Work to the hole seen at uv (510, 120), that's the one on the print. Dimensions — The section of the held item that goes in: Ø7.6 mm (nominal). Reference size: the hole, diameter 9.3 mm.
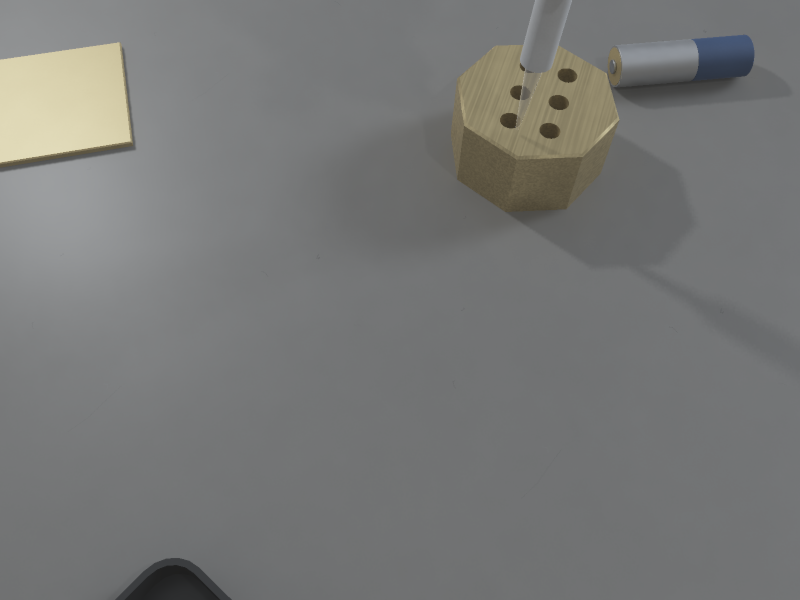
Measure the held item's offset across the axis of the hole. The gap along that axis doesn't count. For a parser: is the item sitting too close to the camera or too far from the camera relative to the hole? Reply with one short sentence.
It is too close to the camera.
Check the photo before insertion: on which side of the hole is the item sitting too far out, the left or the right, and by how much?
The right, 4 mm
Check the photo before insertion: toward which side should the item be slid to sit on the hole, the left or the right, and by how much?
The left, 4 mm
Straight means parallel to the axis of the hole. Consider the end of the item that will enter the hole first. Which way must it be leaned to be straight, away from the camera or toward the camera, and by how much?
Away from the camera, 2°
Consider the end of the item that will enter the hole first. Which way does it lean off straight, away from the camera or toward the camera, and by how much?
Toward the camera, 2°
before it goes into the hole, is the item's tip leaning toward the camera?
yes
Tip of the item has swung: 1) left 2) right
1
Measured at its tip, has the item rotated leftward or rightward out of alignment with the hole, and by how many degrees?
Leftward, 3°
